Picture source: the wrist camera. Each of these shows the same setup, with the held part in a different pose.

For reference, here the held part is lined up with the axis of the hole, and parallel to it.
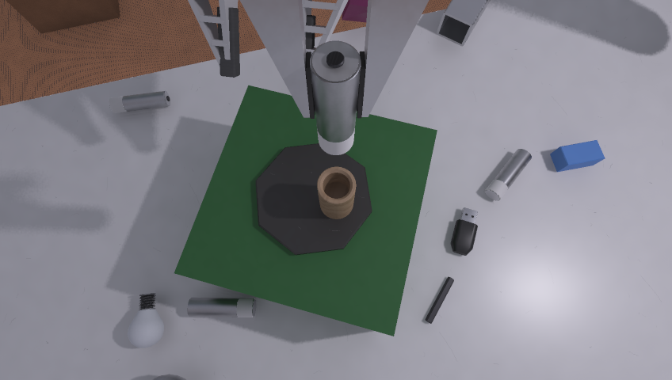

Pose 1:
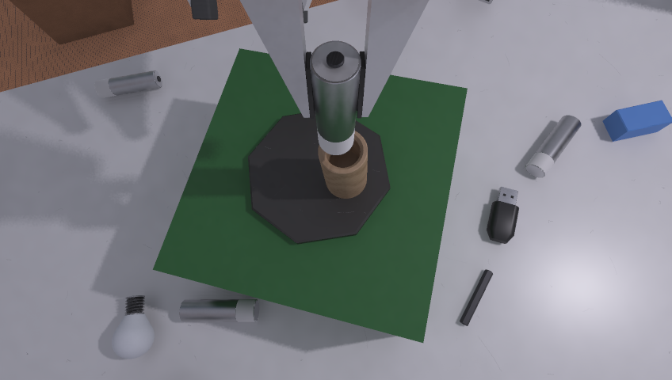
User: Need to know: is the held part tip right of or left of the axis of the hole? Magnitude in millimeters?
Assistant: Left, 2.1 mm
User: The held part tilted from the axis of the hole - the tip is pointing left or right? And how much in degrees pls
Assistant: Left, 3°
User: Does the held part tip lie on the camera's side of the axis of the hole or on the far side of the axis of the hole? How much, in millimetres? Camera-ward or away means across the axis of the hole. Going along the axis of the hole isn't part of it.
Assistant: Far side, 0.3 mm
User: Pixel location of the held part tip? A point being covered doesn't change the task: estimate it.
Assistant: (336, 139)
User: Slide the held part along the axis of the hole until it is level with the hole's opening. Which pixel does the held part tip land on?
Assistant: (337, 150)
